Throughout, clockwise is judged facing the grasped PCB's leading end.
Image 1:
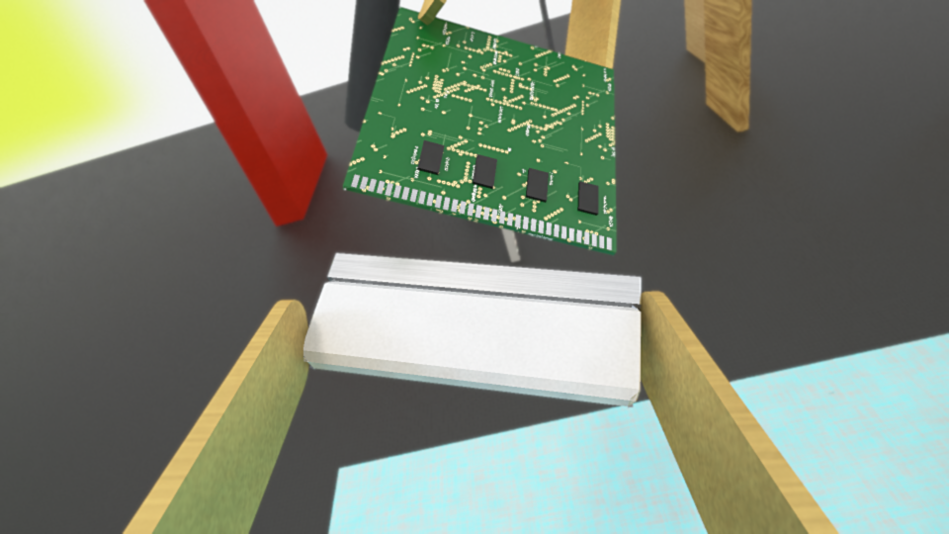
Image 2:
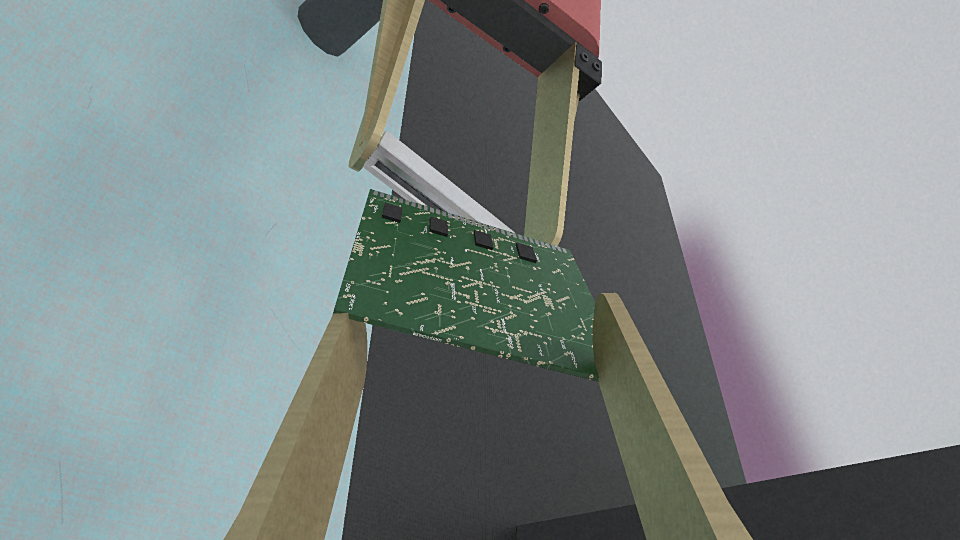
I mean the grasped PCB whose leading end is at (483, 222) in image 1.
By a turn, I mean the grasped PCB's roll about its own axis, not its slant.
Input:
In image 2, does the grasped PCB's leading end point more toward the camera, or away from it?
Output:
Away

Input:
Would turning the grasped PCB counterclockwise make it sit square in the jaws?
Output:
No
